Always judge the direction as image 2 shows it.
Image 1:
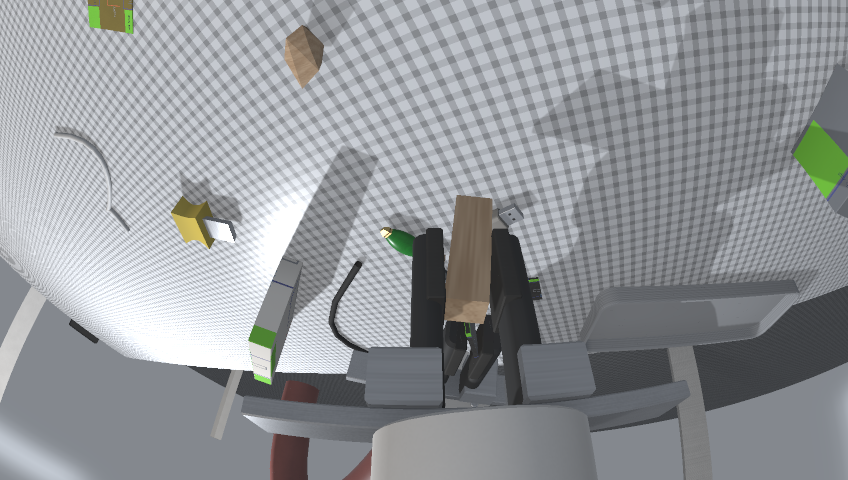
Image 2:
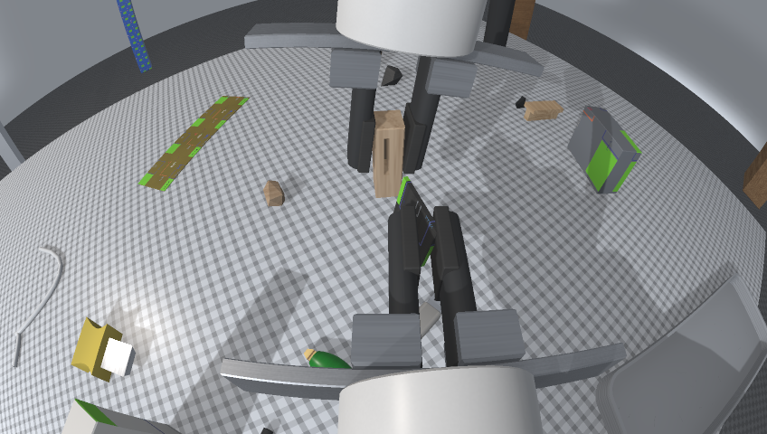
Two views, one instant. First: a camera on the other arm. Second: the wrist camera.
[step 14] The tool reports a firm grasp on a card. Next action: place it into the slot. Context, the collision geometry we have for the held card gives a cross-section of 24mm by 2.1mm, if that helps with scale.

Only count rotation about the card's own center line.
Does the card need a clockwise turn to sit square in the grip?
No
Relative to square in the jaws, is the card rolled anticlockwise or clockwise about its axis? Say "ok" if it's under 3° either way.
Clockwise
